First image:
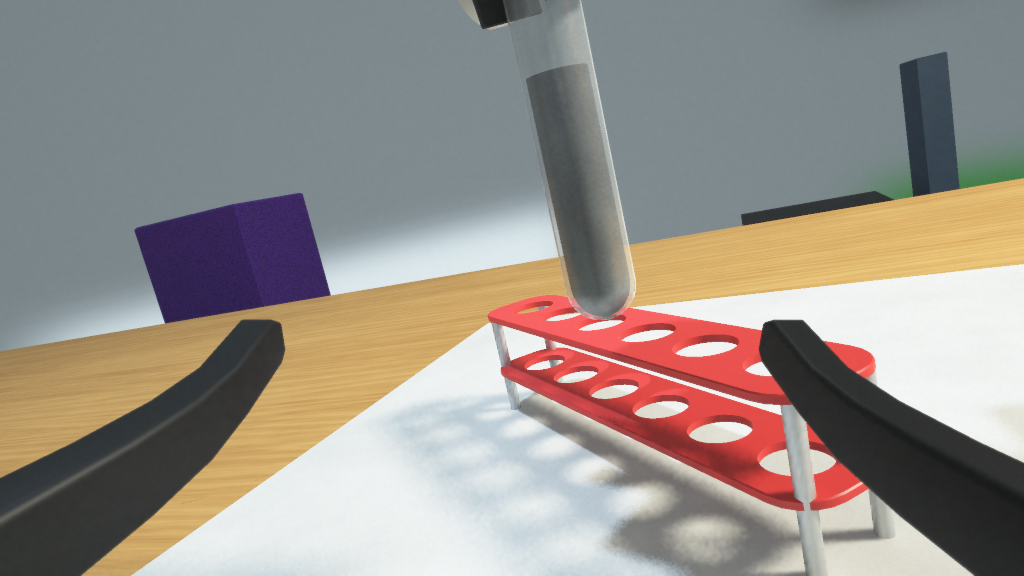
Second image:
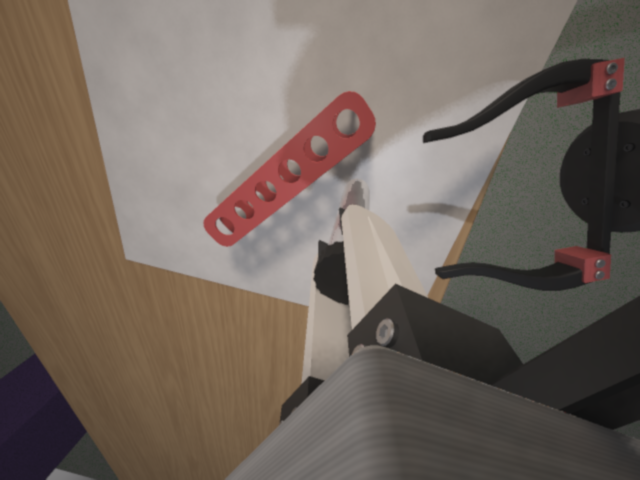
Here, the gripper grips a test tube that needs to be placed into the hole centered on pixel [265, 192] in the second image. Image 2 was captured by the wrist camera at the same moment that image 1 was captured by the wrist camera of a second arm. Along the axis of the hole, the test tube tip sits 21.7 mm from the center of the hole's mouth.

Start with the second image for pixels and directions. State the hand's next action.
Shift the test tube 77.8 mm left and 13.2 mm down in the image. Then slide it straight in.
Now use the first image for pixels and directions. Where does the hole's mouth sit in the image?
[600, 322]
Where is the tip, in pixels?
[607, 317]
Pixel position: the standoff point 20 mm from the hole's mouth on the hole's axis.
[590, 271]
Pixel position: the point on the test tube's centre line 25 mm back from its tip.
[587, 221]
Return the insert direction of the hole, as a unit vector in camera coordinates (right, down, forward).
[0.22, 0.96, 0.18]
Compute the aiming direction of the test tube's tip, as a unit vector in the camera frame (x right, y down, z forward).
[0.22, 0.96, 0.17]
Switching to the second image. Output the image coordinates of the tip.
[356, 188]
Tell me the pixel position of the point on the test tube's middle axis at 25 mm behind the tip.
[355, 199]
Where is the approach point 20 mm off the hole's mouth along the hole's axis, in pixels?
[256, 199]
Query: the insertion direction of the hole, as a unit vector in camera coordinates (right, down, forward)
[0.16, -0.46, 0.88]
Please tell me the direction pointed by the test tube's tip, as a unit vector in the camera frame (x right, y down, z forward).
[0.16, -0.46, 0.87]
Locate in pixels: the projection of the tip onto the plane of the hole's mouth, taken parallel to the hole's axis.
[357, 180]
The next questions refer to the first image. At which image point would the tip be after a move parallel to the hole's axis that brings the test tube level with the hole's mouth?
[623, 397]
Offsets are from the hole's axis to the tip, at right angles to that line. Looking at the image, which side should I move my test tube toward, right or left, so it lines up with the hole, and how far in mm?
Left, 2.2 mm
